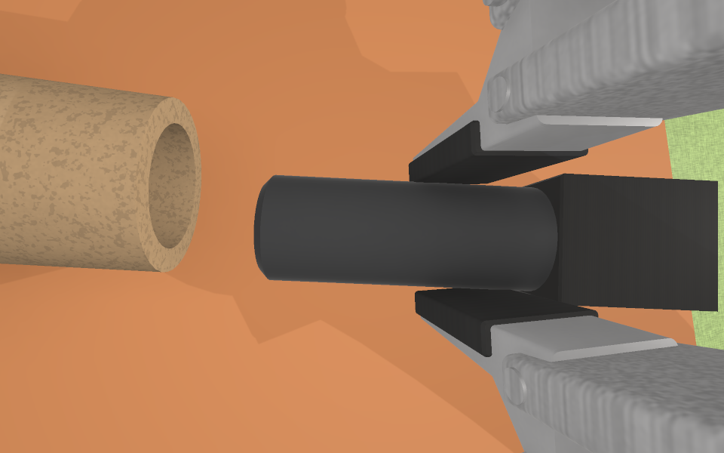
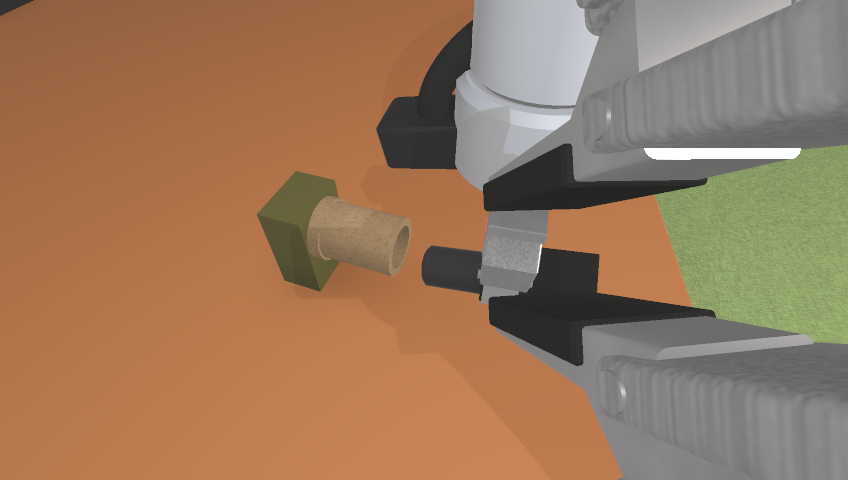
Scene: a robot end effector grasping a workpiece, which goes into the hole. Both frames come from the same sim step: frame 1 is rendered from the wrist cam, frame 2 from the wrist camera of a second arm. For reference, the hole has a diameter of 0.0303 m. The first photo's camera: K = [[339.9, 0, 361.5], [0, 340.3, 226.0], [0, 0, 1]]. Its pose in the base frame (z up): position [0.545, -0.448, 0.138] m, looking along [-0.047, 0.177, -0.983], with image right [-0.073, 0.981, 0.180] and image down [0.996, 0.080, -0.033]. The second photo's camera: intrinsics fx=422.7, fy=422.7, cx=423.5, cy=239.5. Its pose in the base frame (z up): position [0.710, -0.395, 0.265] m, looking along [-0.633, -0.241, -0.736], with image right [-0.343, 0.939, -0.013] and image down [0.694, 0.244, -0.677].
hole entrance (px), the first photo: [176, 186]
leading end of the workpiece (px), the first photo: [266, 227]
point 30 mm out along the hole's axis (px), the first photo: [299, 198]
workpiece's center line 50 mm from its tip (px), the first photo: [458, 235]
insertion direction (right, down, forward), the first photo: [-0.98, -0.08, -0.18]
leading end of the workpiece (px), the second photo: [427, 265]
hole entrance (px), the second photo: [400, 247]
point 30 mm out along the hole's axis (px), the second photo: [442, 258]
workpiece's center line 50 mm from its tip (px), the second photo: [502, 275]
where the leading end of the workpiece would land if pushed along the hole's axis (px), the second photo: [396, 256]
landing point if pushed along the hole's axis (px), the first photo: [174, 219]
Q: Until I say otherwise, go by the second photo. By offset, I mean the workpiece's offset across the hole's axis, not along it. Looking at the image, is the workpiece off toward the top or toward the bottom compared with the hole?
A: It's off toward the bottom of the image.
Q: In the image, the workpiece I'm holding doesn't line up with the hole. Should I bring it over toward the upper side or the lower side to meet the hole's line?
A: upper
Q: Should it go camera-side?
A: No.
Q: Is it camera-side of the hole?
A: Yes.
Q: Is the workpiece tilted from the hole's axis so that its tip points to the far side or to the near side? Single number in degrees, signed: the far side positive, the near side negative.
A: 6.1
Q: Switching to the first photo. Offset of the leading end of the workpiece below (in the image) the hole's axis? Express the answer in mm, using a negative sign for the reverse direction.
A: 8.1
